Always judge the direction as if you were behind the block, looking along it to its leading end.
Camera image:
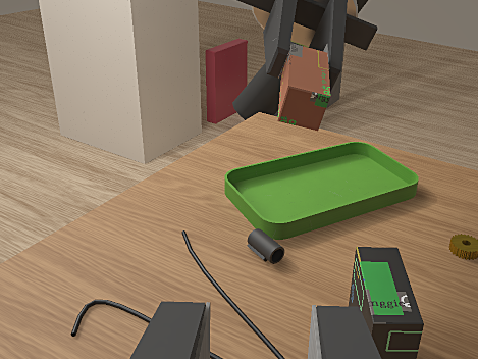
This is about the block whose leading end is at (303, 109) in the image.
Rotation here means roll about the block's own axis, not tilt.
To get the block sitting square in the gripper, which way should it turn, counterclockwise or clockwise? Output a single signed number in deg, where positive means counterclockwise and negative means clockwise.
6
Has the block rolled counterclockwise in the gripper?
No
